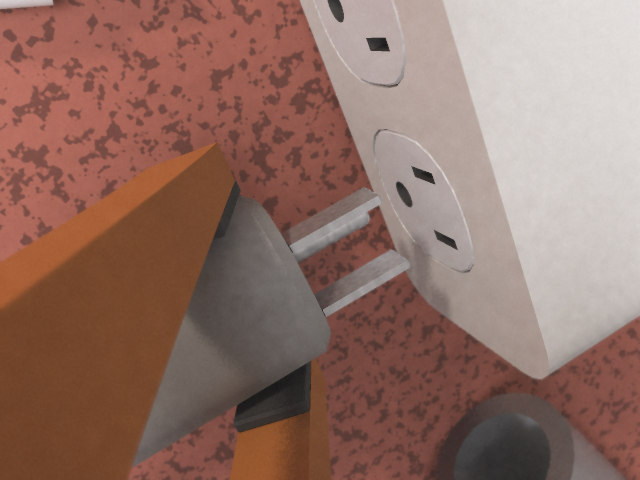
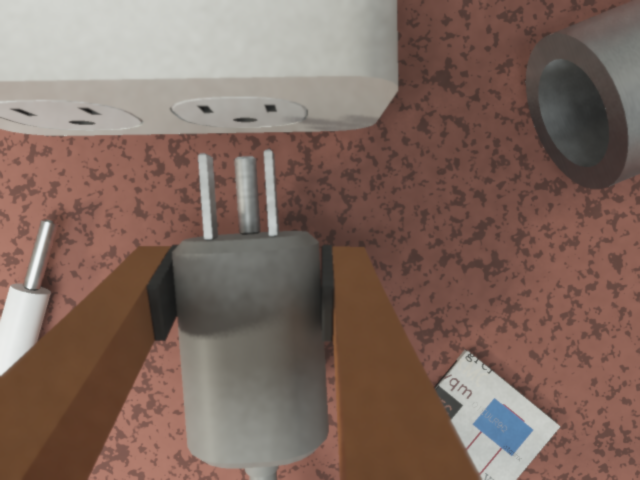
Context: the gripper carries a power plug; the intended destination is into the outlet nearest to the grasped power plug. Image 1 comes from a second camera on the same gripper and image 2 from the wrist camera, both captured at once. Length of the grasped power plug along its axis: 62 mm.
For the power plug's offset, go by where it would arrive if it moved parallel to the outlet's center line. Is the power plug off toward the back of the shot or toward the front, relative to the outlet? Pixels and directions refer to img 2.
Toward the back
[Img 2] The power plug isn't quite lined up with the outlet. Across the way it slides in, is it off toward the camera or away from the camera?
away
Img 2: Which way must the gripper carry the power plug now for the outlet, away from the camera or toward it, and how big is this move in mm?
Toward the camera, 1.3 mm.
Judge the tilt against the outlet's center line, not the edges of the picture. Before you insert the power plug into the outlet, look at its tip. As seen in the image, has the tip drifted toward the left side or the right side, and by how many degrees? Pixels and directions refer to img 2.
The left side, 2 degrees
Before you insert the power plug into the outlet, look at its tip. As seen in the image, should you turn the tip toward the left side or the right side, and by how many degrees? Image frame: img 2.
The right side, 2 degrees
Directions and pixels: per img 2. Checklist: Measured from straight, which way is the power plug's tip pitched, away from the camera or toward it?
The tip is pitched 2° toward the camera.
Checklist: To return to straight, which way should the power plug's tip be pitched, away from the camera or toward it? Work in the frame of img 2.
The tip should be pitched 2° away from the camera.
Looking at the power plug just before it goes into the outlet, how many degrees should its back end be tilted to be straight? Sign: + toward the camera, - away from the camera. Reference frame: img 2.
+2°
